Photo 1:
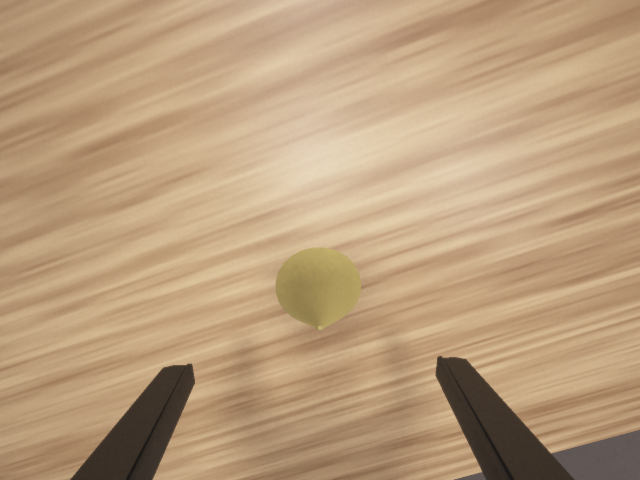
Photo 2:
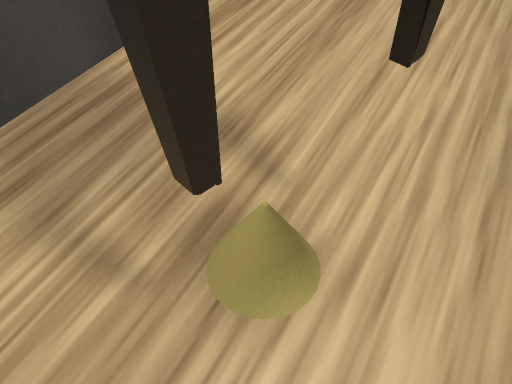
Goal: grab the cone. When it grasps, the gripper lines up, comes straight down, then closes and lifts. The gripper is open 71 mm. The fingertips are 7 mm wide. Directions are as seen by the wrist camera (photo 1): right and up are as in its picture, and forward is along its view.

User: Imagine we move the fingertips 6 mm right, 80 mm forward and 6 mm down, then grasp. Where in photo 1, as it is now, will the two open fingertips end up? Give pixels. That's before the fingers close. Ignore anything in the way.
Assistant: [260, 325] and [395, 321]

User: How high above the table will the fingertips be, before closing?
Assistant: 11 mm

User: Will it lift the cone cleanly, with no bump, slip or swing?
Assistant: No.
